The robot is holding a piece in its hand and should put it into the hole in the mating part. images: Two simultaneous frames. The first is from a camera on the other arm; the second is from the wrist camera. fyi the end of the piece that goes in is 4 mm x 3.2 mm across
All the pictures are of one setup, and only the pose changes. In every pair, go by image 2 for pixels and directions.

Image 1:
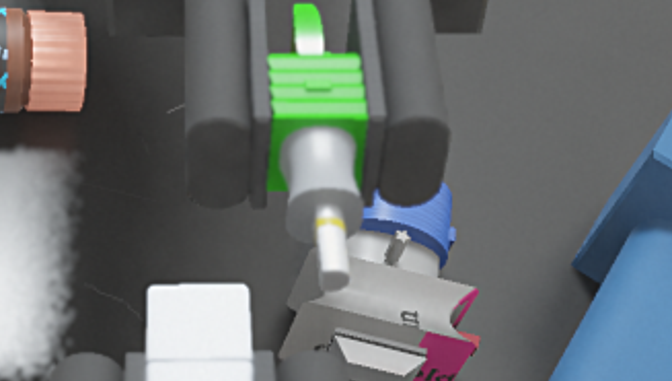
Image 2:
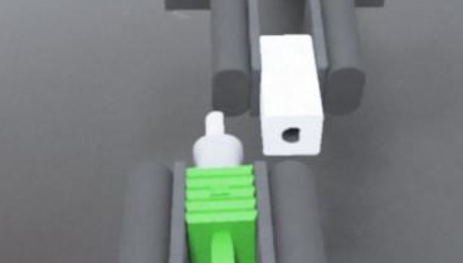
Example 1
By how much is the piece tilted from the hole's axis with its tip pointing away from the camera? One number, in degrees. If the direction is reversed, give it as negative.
5.0

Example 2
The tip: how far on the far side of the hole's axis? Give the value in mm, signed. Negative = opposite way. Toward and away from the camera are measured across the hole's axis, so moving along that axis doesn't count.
-6.3
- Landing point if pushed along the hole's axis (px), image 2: (216, 116)

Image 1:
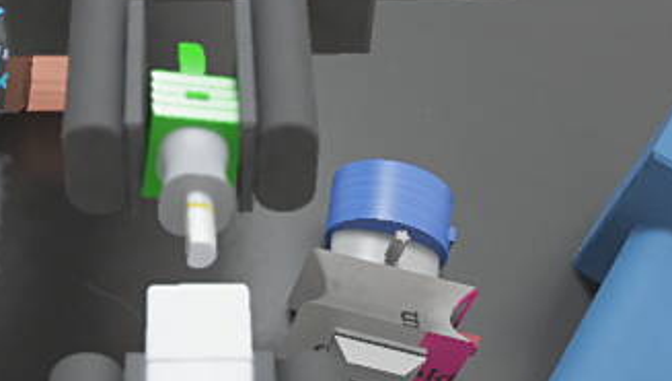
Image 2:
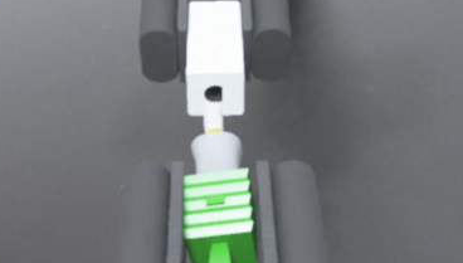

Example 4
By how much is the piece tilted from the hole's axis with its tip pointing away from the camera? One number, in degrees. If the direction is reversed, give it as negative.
-6.1

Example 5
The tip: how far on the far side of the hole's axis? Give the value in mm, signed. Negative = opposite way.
-2.9
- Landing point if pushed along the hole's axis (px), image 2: (214, 82)

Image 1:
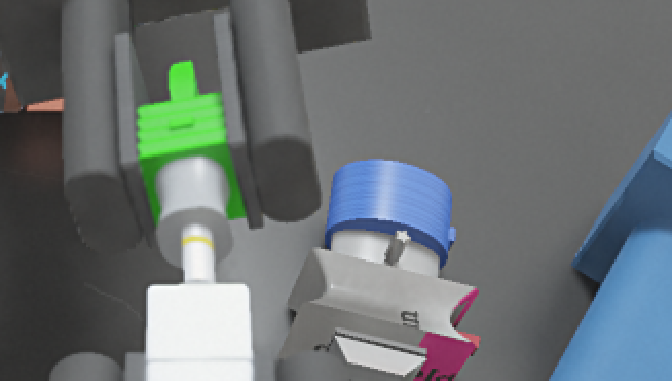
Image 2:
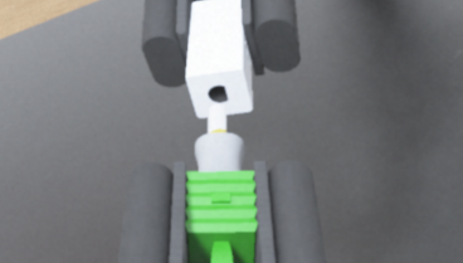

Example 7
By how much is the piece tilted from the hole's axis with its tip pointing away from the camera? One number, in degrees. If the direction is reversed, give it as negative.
-3.3

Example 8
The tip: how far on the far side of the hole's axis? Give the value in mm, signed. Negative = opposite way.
0.0
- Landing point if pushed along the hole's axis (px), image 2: (219, 94)

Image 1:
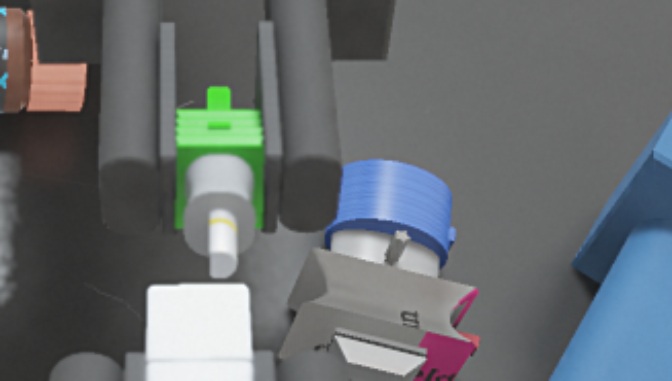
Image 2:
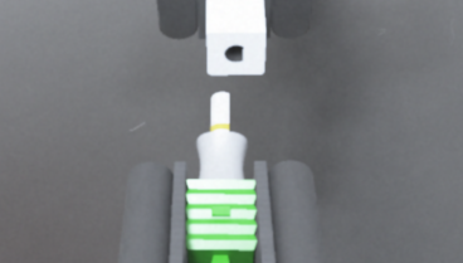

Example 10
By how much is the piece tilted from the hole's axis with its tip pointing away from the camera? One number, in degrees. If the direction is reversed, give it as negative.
-12.7

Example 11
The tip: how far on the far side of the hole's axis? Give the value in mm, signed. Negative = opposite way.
1.3
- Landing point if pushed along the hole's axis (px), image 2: (222, 59)
